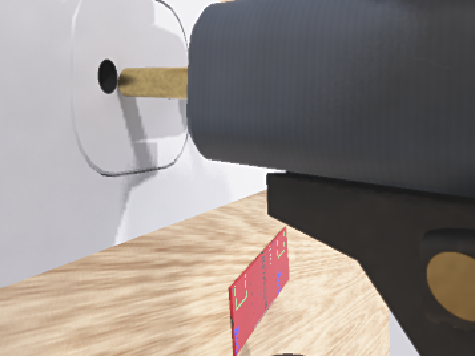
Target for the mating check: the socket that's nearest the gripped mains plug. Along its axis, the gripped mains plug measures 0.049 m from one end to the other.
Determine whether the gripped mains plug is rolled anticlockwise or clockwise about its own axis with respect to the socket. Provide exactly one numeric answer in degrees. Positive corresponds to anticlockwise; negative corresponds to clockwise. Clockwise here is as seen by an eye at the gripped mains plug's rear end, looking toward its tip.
1
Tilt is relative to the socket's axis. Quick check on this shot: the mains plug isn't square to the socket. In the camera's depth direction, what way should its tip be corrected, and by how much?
Toward the camera, 6°
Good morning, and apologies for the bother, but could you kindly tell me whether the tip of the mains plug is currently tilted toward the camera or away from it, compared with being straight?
Away
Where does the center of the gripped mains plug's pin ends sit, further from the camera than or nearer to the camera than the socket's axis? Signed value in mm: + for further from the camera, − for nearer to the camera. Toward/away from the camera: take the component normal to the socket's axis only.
3.9
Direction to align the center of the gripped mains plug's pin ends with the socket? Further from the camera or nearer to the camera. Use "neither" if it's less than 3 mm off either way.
nearer
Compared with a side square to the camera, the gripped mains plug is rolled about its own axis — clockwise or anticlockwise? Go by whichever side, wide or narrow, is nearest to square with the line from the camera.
clockwise
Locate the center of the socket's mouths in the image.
(141, 80)
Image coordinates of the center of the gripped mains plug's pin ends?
(160, 84)
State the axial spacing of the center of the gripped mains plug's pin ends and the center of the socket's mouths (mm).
1.2
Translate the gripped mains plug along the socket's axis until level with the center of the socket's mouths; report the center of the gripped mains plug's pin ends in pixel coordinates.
(153, 84)
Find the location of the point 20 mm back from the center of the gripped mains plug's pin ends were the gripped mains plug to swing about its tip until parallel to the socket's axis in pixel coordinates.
(292, 77)
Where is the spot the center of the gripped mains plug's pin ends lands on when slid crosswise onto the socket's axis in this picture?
(148, 80)
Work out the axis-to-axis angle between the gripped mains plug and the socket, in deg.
7
